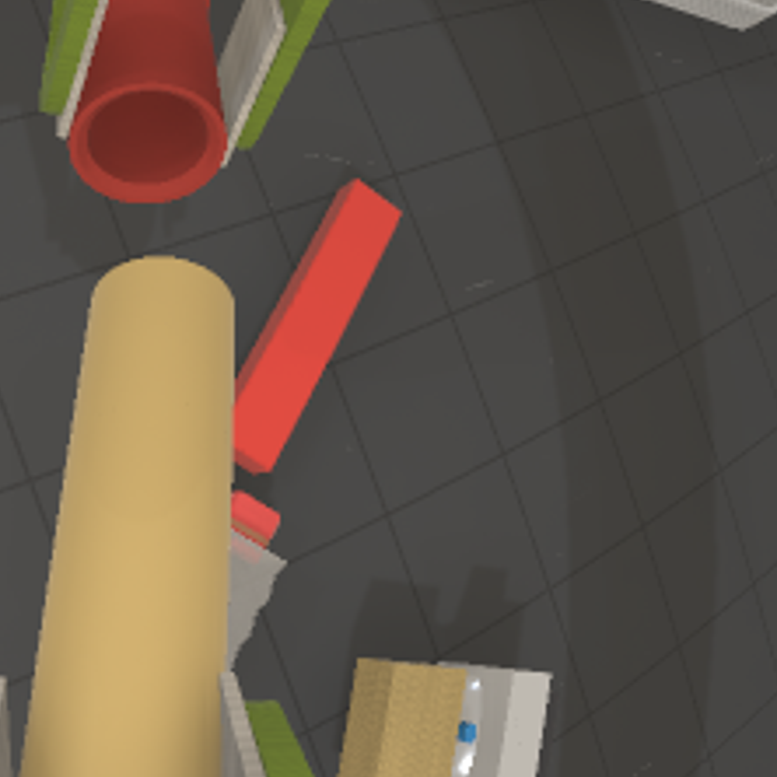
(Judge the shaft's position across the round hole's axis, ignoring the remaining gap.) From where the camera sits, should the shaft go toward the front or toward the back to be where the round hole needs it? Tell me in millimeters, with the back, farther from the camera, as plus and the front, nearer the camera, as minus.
+4.5 mm
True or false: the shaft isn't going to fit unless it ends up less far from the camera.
False
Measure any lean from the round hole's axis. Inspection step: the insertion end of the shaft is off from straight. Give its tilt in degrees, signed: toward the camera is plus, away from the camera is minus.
-5°
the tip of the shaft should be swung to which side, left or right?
left
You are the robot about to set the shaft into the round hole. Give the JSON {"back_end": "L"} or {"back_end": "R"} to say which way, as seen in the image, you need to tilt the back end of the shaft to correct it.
{"back_end": "R"}
